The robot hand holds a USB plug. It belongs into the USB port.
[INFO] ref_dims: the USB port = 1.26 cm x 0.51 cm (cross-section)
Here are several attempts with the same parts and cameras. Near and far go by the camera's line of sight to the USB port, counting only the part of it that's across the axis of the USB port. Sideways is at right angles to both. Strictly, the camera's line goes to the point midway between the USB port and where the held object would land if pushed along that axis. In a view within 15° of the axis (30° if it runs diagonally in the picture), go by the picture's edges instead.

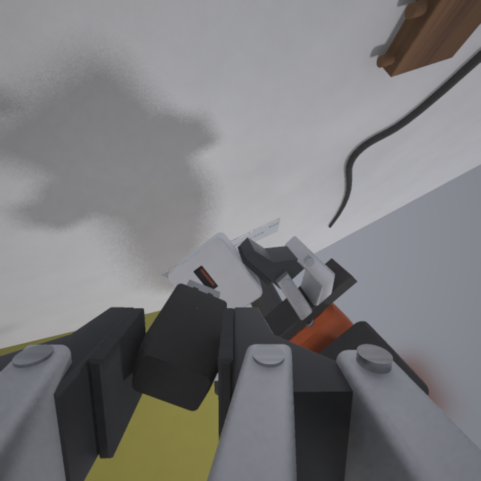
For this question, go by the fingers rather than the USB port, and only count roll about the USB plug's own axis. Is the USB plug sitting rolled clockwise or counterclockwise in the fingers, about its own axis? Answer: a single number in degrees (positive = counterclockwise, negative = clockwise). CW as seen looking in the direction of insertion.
-23

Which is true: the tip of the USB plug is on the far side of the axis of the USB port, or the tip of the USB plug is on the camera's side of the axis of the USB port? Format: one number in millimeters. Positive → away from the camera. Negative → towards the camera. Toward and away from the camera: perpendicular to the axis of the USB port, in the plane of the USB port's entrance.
-4.3

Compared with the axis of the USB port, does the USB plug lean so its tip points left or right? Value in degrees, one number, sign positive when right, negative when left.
0

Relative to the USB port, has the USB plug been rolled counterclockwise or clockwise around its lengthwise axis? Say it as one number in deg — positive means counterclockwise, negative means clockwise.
30

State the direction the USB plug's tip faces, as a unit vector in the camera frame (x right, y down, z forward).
[-0.01, -0.18, 0.98]

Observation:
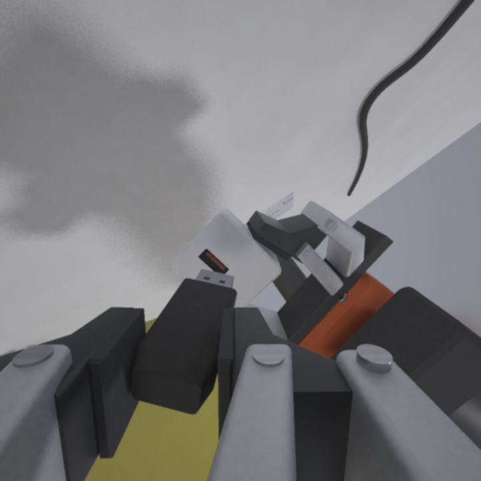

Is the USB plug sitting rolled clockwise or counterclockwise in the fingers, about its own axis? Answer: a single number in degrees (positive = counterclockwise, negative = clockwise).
-10

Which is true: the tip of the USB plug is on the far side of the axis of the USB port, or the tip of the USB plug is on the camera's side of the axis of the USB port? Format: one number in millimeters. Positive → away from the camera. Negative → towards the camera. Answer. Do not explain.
0.6

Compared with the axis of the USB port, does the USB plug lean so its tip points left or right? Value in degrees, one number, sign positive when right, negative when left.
3

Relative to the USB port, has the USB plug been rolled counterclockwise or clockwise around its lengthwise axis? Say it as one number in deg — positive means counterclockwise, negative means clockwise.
33

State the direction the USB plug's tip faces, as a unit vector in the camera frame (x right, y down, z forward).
[0.13, -0.33, 0.93]

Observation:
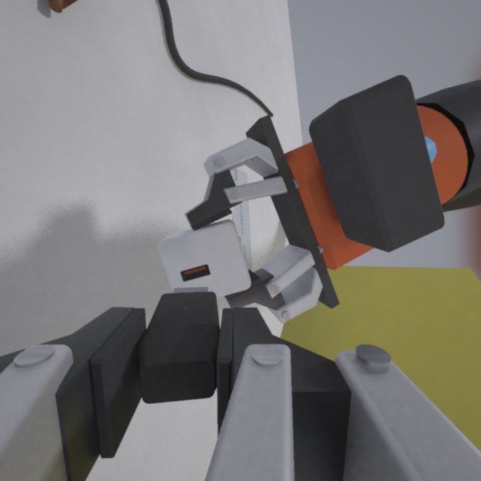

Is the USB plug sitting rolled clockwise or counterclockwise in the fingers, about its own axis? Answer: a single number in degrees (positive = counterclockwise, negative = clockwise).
0

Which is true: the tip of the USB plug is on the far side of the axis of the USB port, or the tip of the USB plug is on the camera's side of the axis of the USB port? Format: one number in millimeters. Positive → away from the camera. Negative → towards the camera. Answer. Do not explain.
0.7

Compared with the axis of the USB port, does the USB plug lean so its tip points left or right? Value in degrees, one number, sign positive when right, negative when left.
-4

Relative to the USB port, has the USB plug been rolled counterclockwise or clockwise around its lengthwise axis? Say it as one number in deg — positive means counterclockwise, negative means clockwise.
-16

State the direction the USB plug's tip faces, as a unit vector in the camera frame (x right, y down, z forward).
[-0.13, -0.16, 0.98]

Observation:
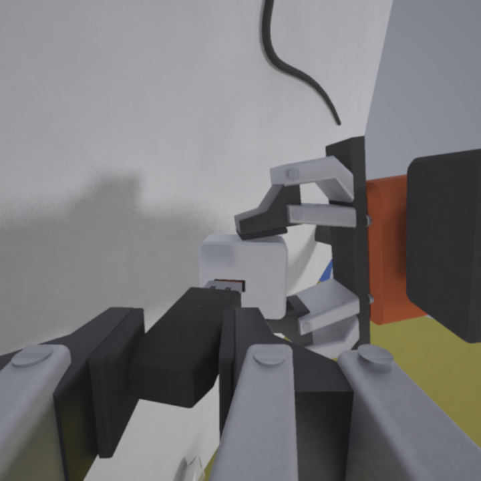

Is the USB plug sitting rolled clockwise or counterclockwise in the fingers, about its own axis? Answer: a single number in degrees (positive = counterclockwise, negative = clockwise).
1

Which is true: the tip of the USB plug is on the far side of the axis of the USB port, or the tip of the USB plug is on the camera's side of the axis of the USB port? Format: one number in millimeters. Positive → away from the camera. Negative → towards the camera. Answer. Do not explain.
-3.0

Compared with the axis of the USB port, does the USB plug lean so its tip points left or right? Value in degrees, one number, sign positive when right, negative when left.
6

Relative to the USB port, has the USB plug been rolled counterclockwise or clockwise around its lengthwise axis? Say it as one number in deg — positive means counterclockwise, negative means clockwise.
1

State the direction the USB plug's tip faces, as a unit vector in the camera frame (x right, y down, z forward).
[0.21, -0.23, 0.95]

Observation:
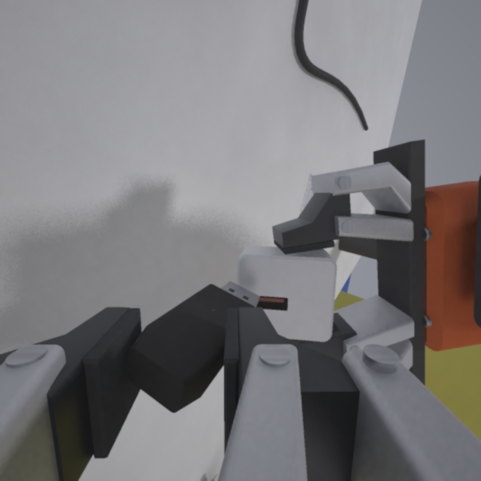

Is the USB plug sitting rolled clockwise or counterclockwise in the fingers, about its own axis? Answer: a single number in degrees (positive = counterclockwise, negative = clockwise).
-19

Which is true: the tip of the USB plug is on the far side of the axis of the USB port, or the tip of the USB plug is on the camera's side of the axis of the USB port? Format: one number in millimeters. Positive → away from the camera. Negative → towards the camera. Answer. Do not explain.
-2.8

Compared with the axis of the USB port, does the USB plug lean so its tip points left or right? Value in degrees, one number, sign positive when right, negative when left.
14

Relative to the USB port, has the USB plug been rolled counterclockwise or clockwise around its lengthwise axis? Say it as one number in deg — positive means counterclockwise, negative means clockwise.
-19

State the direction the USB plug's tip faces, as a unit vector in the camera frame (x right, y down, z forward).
[0.39, -0.17, 0.91]

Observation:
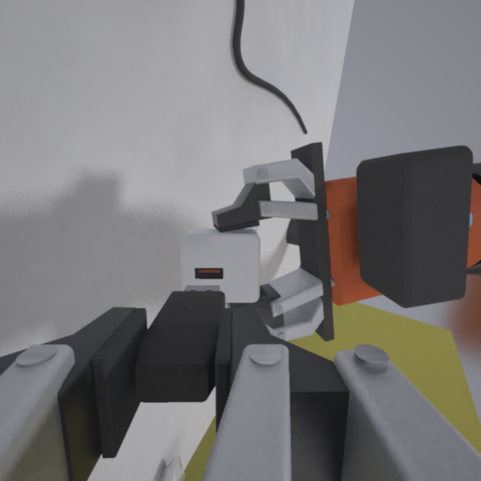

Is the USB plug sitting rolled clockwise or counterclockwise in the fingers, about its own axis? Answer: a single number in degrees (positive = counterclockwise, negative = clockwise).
0

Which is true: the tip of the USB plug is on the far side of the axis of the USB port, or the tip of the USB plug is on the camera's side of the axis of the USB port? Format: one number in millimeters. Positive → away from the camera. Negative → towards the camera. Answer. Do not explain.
0.0

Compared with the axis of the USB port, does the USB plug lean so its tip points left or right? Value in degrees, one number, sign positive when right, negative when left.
0

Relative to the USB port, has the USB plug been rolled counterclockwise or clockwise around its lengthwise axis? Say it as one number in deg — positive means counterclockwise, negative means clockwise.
0

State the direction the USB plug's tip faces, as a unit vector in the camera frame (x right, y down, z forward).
[-0.01, -0.18, 0.98]

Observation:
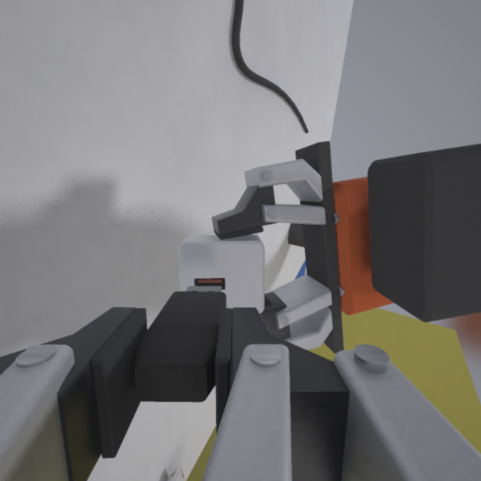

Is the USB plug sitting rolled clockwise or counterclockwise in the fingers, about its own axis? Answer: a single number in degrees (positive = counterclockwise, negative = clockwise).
0

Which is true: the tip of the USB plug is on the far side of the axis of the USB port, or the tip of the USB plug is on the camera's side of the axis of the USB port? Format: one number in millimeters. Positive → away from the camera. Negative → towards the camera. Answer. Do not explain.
-1.2

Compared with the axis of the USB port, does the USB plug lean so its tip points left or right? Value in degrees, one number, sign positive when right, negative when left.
1

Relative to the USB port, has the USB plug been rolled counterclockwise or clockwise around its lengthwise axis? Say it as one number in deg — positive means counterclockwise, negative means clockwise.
-1

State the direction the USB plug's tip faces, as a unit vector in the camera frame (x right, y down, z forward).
[0.00, -0.17, 0.99]

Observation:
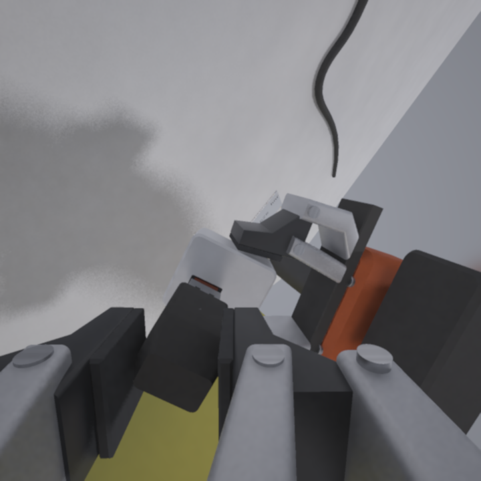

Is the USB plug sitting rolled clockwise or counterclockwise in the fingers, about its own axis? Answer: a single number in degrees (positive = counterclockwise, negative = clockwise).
-29

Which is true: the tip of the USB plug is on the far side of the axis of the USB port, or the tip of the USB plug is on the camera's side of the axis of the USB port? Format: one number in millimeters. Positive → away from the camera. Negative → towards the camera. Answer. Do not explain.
0.2

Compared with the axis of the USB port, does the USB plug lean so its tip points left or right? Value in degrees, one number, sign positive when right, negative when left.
0

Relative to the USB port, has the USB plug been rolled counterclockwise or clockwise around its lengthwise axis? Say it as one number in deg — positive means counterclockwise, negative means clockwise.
-2

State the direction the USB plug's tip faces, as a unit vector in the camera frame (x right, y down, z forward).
[-0.01, -0.18, 0.98]
